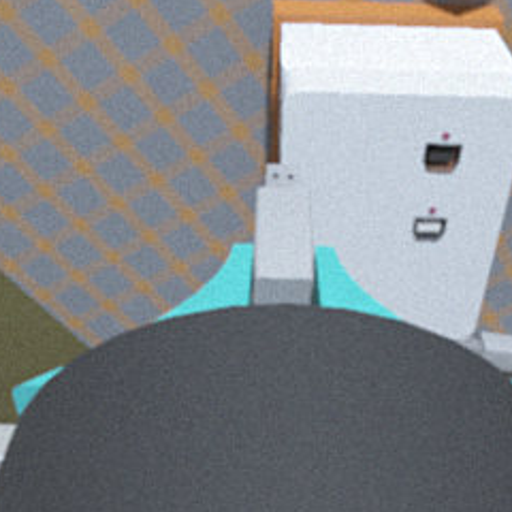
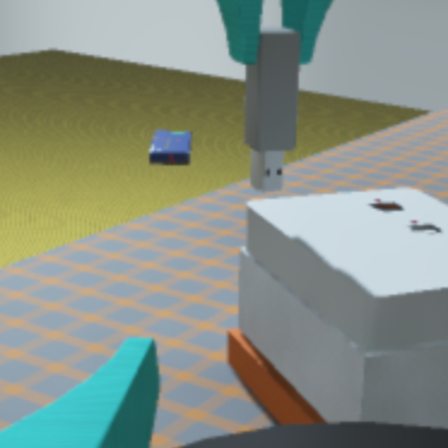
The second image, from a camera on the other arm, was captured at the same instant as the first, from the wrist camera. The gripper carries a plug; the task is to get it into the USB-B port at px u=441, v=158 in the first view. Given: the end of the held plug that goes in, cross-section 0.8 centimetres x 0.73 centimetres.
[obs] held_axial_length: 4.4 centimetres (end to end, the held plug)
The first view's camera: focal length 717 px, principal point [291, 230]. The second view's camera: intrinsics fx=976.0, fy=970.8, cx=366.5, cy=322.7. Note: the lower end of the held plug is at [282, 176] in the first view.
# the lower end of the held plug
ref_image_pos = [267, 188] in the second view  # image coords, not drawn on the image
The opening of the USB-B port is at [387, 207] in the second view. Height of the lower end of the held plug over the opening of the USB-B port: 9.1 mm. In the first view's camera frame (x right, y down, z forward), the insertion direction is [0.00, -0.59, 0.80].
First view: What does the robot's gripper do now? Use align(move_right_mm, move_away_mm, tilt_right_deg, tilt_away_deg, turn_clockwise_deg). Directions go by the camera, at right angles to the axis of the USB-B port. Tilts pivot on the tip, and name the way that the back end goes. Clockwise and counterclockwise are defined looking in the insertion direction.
align(39.6, 8.2, -1, 0, 0)
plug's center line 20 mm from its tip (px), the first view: [283, 225]
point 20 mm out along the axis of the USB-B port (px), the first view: [456, 202]
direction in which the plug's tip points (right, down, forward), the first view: [-0.01, -0.59, 0.80]
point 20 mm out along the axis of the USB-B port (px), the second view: [392, 143]
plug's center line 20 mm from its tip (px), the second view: [270, 118]
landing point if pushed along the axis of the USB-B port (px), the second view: [267, 218]
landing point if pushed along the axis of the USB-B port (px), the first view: [282, 157]

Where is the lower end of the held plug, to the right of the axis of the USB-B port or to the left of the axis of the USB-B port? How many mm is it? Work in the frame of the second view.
35.6 mm left

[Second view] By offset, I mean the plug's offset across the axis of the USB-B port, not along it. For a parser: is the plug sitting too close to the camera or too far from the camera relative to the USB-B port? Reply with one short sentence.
It is too close to the camera.

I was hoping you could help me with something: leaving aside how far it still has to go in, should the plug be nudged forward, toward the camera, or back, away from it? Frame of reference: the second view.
back
